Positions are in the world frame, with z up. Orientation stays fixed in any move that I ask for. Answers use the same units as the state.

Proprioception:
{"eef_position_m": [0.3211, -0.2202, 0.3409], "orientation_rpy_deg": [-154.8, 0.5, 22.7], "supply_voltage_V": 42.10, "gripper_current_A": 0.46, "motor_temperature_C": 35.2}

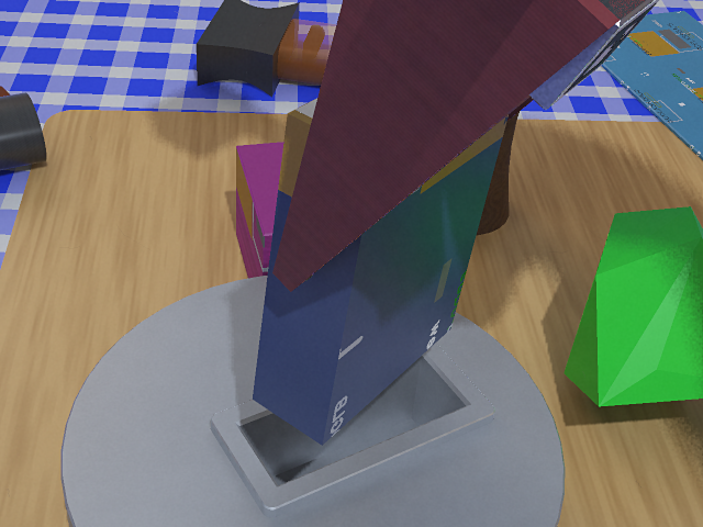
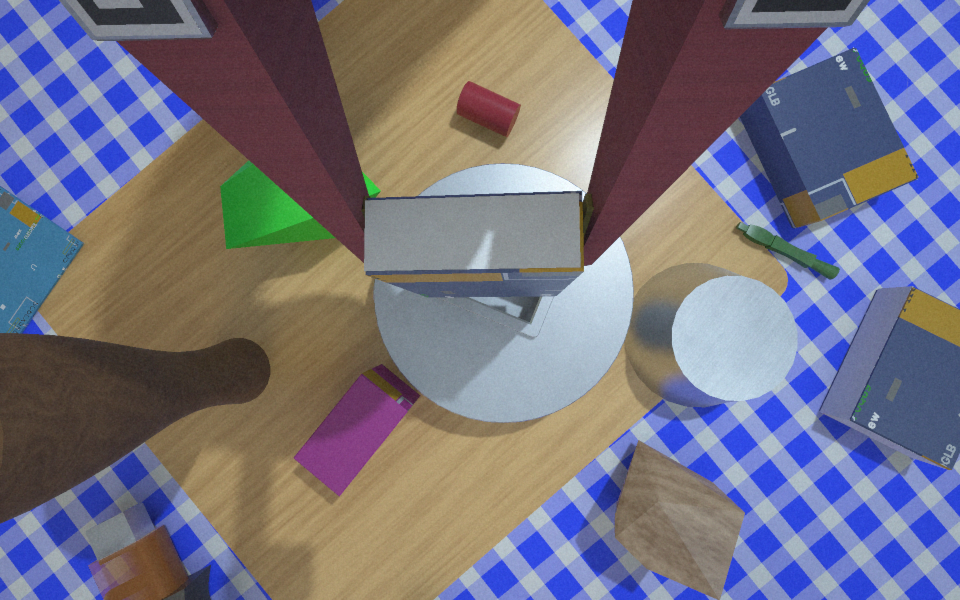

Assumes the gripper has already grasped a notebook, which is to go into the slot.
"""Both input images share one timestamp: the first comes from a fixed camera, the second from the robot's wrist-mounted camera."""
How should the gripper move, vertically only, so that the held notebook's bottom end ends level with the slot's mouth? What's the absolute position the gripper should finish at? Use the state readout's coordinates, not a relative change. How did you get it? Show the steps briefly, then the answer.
Now at [0.3211, -0.2202, 0.3409]
Move by [0.0000, 0.0000, -0.0223]
x: 0.3211 + 0.0000 = 0.3211
y: -0.2202 + 0.0000 = -0.2202
z: 0.3409 - 0.0223 = 0.3186
So: [0.3211, -0.2202, 0.3186]
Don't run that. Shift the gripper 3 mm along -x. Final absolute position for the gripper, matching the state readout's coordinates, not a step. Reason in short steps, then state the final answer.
Now at [0.3211, -0.2202, 0.3409]
Move by [-0.0030, 0.0000, 0.0000]
x: 0.3211 - 0.0030 = 0.3181
y: -0.2202 + 0.0000 = -0.2202
z: 0.3409 + 0.0000 = 0.3409
So: [0.3181, -0.2202, 0.3409]
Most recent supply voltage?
42.10 V
